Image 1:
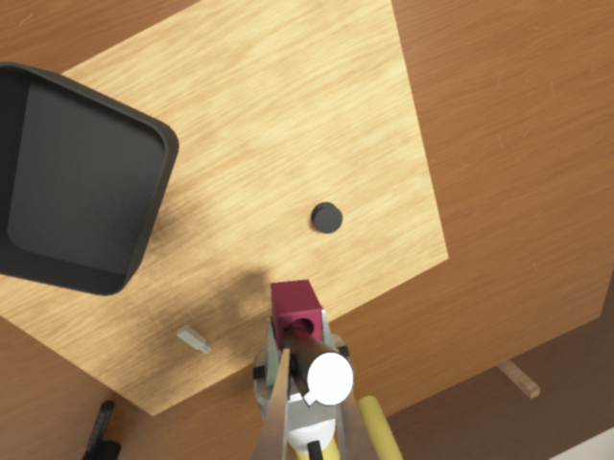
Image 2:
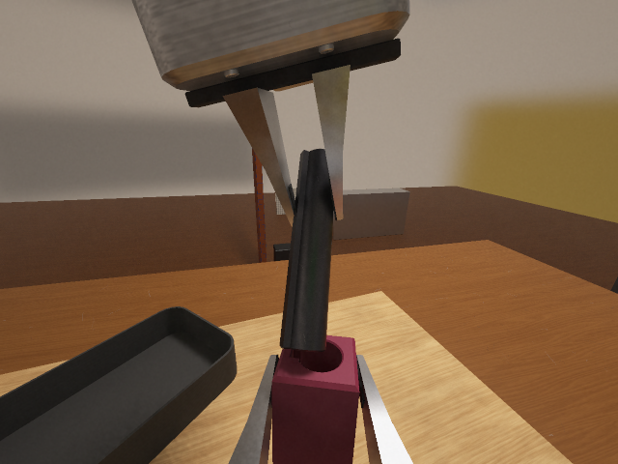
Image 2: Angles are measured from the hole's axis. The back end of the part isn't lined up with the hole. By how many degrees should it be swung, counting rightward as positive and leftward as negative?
-2°
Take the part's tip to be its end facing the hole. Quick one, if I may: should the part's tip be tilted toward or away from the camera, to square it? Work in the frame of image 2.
Away
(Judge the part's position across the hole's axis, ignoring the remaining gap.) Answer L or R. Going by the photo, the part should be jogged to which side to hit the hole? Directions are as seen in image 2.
R
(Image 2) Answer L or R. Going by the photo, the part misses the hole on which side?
L
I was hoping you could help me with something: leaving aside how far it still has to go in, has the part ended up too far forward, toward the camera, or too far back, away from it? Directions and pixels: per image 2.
forward
